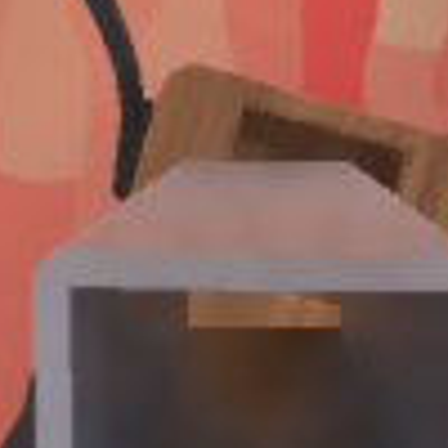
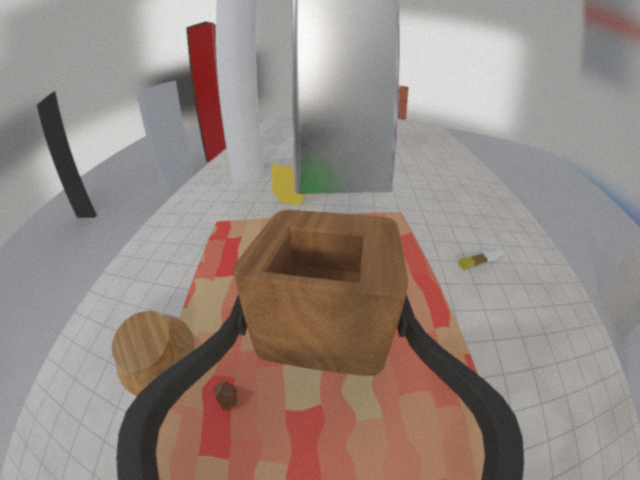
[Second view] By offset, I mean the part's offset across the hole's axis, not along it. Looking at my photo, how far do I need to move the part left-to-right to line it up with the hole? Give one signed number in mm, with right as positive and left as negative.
-6.2 mm

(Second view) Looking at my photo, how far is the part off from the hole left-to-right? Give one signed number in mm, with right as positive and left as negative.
+6.2 mm

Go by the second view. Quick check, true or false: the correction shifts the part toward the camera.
True
